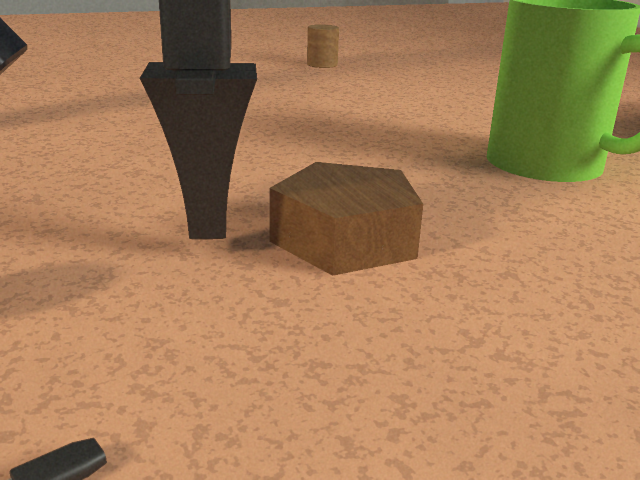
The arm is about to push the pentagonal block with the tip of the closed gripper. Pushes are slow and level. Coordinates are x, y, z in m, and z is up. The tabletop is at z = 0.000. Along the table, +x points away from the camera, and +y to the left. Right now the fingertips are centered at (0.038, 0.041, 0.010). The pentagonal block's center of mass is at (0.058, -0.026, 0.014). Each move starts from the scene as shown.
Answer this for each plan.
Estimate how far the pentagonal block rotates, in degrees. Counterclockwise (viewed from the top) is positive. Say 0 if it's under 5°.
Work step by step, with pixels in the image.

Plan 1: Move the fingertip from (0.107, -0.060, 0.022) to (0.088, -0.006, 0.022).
Center of mass: (347, 213)
Path: (406, 168) to (309, 177)
Looking along the push, its line passes 0.035 m right of the center of mass.
Pushing on the right turns it counterclockwise.
Answer: 19

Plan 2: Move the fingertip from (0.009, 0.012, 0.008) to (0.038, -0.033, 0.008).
Center of mass: (347, 213)
Path: (264, 269) to (364, 243)
Looking along the push, its line passes 0.021 m right of the center of mass.
Pushing on the right turns it counterclockwise.
Answer: 34

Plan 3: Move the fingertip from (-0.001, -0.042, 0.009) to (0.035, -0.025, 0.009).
Center of mass: (347, 213)
Path: (390, 282) to (348, 244)
Looking along the push, its line passes 0.010 m left of the center of mass.
Pushing on the left turns it clockwise.
Answer: -16

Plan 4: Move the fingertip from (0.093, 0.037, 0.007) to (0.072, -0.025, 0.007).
Center of mass: (347, 213)
Path: (230, 197) to (344, 216)
Looking along the push, its line passes 0.013 m left of the center of mass.
Pushing on the left turns it clockwise.
Answer: -26
